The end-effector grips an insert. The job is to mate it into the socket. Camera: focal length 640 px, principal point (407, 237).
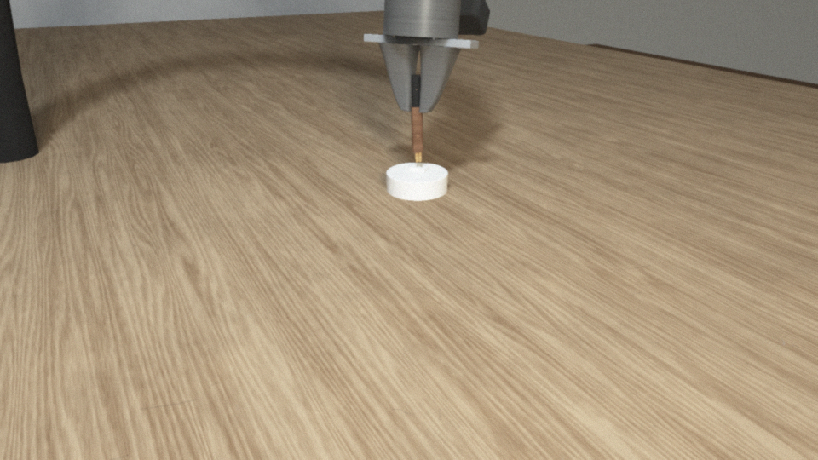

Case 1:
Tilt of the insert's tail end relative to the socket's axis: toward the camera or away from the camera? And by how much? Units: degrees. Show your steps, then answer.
If it were straight, the insert would be seen about 72° from end-on
It's seen about 72° from end-on
Its tail end leans 72 - 72 = 0°
Answer: 0°
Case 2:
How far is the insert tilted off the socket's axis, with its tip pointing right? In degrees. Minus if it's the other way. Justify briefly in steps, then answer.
Tip at (418, 161)
50 mm back along its center line: (416, 102)
If it were straight, that would be at (418, 102)
The difference has a component of 2.3 px left
At about 1.24 px/mm, that's 2.3 / 1.24 = 1.9 mm
Its tail end leans asin(1.9 / 50) = 2° that way, so its tip points right
Answer: 2
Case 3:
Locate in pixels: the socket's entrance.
(420, 165)
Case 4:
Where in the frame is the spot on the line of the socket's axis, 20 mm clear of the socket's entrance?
(420, 143)
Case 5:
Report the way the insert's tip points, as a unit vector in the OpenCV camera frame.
[0.04, 0.91, 0.42]
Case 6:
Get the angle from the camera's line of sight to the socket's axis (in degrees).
72°
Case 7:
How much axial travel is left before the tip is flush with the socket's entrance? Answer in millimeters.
5.3 mm
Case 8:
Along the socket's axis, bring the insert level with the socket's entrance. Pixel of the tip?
(418, 167)
